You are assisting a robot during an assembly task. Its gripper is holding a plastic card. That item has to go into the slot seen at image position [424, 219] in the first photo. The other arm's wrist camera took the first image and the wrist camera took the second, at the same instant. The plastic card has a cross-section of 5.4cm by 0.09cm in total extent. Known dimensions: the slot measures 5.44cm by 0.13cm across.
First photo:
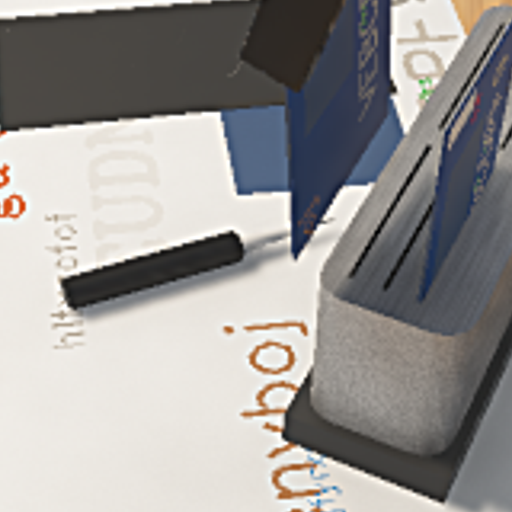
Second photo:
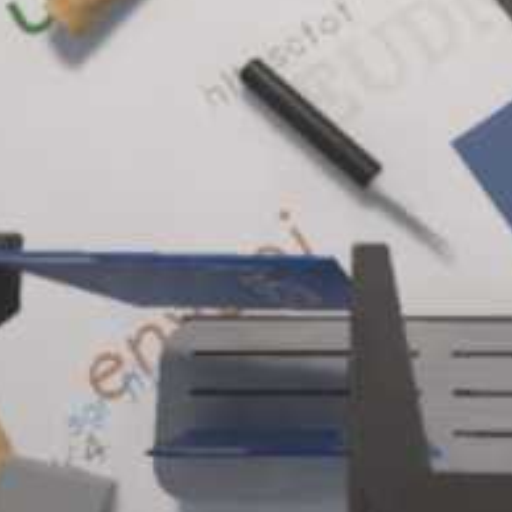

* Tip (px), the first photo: [342, 184]
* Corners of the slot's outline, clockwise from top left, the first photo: [457, 156], [462, 158], [388, 287], [383, 286]
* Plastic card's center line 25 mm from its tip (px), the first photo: [342, 108]
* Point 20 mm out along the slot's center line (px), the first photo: [434, 158]
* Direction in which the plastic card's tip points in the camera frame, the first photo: [0.03, 0.65, 0.76]
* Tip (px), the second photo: [255, 308]
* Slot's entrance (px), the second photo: [305, 392]
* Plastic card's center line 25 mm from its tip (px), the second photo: [233, 297]
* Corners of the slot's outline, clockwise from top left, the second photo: [194, 389], [416, 390], [416, 396], [194, 395]
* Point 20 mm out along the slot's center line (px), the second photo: [301, 396]
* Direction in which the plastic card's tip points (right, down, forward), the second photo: [0.08, 0.35, 0.93]
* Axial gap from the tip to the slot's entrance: 13.2 mm
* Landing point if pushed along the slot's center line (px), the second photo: [260, 310]
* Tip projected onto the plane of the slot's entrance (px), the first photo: [339, 223]

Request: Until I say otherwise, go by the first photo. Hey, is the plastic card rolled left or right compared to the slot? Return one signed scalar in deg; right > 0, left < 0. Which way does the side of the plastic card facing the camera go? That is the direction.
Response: -1

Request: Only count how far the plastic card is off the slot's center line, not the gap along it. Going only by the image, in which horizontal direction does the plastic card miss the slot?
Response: Leftward

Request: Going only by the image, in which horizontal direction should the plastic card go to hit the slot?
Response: Rightward

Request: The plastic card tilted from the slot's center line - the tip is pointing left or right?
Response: Right

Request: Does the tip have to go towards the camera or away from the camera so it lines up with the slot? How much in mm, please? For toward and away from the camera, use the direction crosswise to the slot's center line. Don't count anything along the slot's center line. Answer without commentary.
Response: 5.4 mm away

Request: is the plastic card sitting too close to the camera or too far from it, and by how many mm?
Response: too close to the camera, 5.4 mm

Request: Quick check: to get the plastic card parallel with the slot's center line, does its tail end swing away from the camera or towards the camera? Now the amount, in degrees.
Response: 4° away

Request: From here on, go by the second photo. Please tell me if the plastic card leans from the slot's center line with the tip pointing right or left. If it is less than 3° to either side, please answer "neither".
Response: Right

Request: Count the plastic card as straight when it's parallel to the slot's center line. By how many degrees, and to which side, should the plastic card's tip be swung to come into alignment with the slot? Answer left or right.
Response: 5 degrees, left
